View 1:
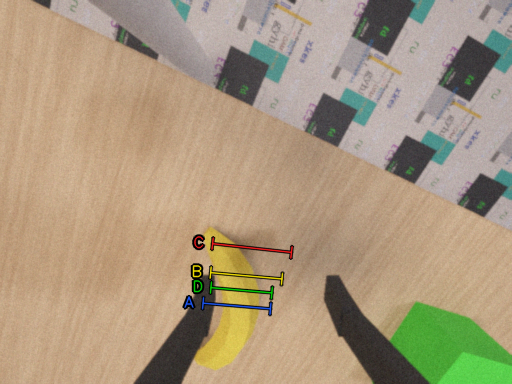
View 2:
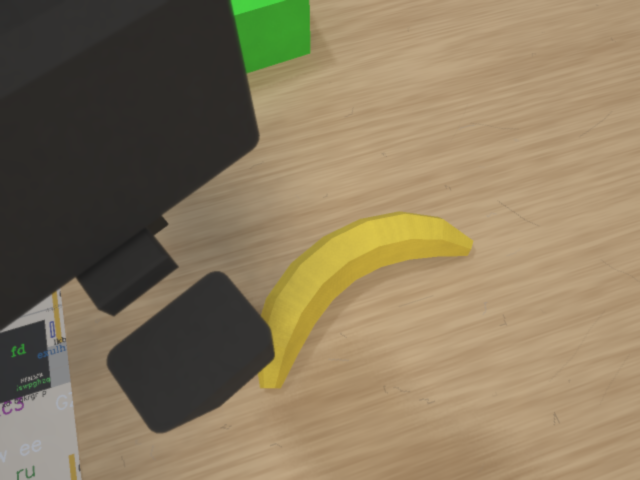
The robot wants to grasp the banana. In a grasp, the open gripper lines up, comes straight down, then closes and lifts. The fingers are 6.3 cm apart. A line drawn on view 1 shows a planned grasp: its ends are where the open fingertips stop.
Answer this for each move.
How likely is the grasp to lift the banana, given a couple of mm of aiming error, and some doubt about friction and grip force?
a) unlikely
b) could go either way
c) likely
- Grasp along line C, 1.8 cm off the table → a
